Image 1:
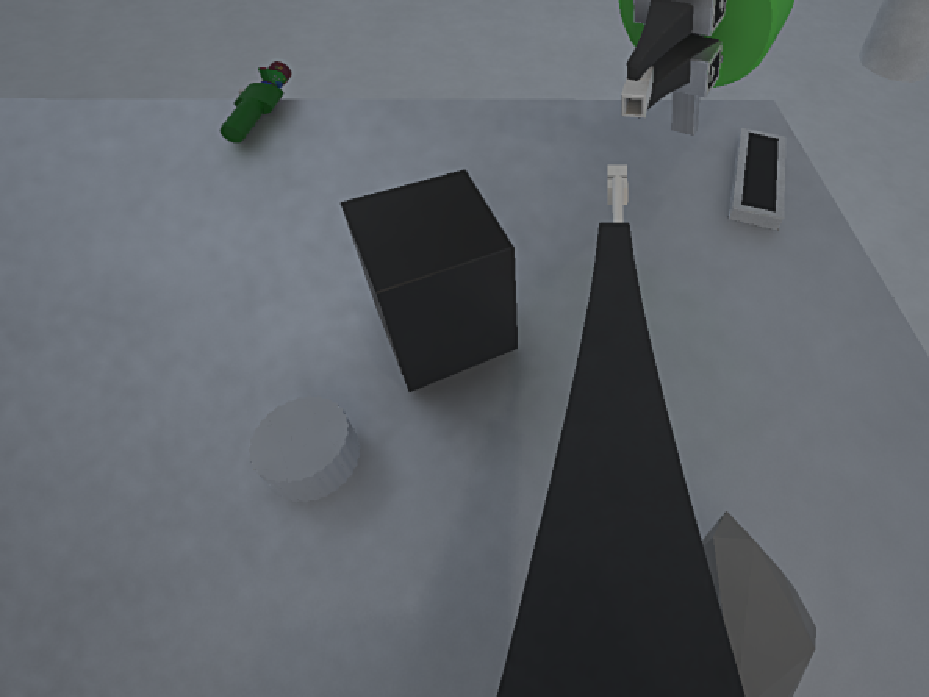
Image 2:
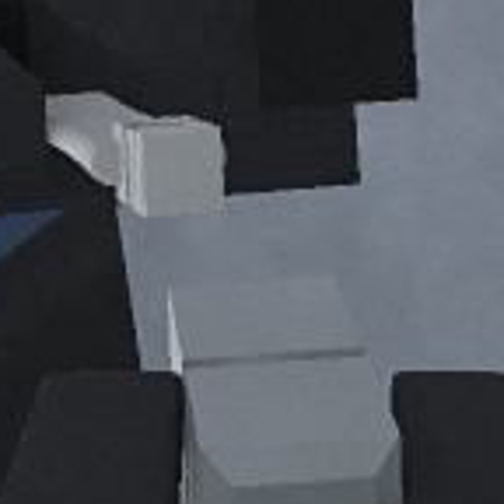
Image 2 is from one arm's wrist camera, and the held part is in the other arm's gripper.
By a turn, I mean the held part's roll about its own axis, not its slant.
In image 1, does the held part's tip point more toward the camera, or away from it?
away

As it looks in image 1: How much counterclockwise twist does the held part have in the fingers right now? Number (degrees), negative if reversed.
0
